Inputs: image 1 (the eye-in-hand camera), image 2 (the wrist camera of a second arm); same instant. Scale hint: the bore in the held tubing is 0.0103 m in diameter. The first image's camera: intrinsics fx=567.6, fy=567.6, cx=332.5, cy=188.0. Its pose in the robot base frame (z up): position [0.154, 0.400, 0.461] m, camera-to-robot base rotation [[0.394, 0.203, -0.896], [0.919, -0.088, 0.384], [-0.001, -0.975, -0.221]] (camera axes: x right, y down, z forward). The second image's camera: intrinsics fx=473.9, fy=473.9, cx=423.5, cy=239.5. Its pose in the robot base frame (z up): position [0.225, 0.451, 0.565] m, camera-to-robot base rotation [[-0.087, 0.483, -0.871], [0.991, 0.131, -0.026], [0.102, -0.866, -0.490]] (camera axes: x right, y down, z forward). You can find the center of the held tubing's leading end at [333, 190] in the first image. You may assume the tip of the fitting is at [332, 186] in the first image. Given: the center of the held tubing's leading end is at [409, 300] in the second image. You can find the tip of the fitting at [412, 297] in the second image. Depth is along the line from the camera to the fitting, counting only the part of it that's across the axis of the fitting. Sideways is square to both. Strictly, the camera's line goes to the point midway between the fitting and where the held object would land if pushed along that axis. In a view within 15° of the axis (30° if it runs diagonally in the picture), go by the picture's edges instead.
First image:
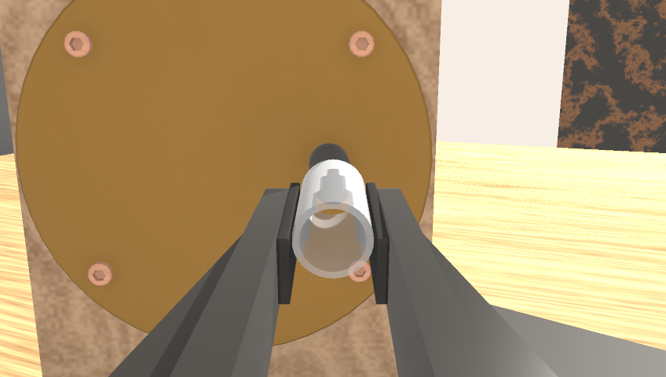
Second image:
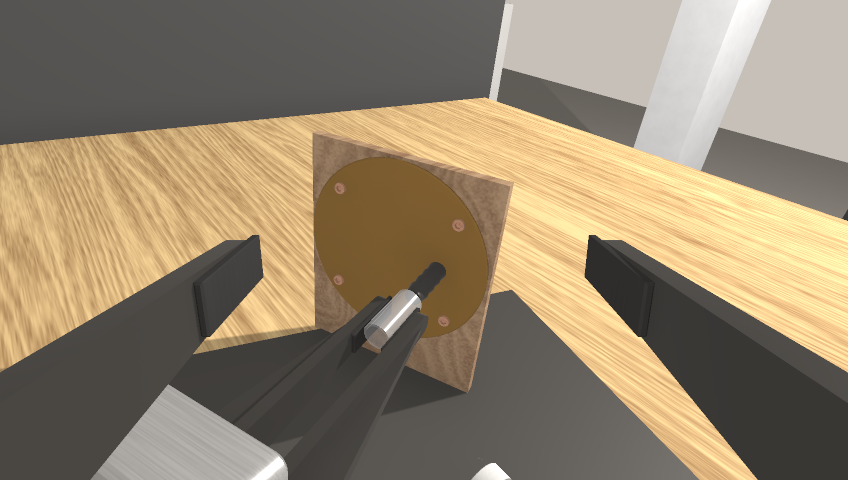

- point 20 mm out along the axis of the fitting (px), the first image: [336, 212]
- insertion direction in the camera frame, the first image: [-0.03, -0.22, 0.97]
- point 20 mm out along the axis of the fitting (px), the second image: [390, 321]
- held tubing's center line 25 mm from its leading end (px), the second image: [379, 333]
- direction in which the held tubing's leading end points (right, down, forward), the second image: [0.48, -0.45, 0.76]
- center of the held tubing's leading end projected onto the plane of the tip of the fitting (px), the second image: [412, 297]
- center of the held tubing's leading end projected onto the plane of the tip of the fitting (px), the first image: [332, 186]

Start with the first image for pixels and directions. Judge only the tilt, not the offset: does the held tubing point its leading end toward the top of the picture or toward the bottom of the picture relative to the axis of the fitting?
up

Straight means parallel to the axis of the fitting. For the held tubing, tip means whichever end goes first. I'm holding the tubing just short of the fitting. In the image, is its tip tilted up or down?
Up

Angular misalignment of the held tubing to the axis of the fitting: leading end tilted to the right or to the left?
right

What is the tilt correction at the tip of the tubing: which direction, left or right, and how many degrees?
Left, 2°
